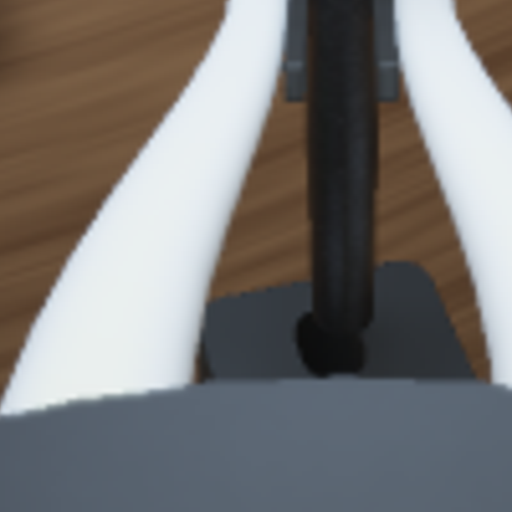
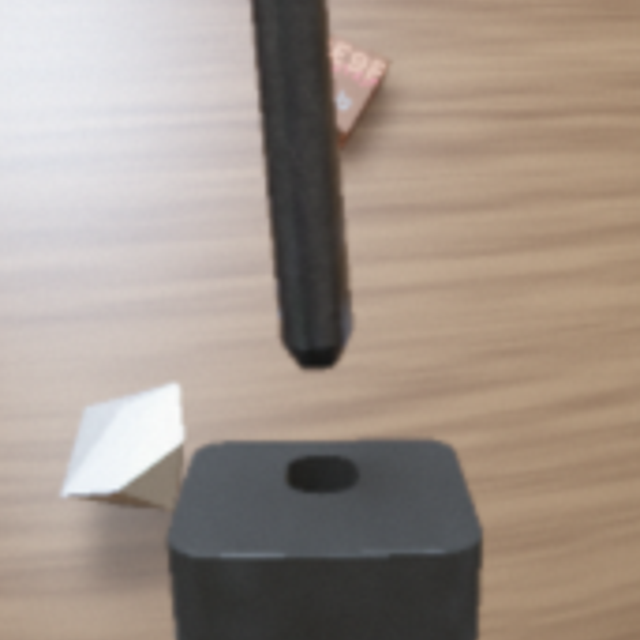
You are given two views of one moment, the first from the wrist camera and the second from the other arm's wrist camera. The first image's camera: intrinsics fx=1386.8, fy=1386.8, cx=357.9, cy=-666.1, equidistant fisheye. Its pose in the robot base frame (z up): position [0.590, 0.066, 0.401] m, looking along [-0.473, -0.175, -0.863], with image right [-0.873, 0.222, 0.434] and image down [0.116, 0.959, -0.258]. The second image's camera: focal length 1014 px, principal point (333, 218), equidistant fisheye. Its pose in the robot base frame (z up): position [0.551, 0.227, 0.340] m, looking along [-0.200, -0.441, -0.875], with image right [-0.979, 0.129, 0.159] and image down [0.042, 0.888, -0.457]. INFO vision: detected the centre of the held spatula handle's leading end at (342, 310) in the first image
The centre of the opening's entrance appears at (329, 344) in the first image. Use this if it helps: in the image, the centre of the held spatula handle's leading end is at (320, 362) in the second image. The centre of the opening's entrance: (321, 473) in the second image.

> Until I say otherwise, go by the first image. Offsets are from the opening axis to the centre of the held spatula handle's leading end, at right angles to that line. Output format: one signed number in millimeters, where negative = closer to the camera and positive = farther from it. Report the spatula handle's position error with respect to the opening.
-2.8
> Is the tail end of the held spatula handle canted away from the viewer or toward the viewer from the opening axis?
Toward
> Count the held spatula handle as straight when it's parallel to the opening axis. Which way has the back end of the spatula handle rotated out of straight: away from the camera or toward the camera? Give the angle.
Toward the camera, 2°
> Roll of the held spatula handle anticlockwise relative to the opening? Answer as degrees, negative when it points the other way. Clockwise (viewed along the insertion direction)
-14
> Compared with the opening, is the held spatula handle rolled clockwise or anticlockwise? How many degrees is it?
Clockwise, 14°
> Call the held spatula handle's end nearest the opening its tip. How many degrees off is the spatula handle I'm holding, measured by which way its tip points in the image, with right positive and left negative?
4°
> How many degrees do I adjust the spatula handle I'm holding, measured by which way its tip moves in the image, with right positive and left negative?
-4°
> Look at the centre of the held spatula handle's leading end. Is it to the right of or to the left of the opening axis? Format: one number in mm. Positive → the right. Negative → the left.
1.2
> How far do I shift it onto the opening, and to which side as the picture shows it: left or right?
1.2 mm to the left
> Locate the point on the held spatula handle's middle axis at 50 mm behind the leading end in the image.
(341, 147)
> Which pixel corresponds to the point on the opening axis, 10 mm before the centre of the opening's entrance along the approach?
(333, 319)
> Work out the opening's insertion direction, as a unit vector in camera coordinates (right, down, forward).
[-0.07, 0.93, 0.36]
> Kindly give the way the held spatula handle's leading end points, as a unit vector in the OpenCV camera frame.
[-0.01, 0.92, 0.38]
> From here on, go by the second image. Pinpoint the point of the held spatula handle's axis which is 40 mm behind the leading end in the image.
(295, 80)
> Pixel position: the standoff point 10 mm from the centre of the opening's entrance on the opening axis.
(320, 411)
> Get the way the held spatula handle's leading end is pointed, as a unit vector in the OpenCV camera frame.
[0.08, 0.99, 0.15]
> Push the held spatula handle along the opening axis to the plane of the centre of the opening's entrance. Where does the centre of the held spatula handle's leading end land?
(321, 481)
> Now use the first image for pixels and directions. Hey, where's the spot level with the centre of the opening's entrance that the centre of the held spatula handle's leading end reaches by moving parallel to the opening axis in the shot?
(335, 358)
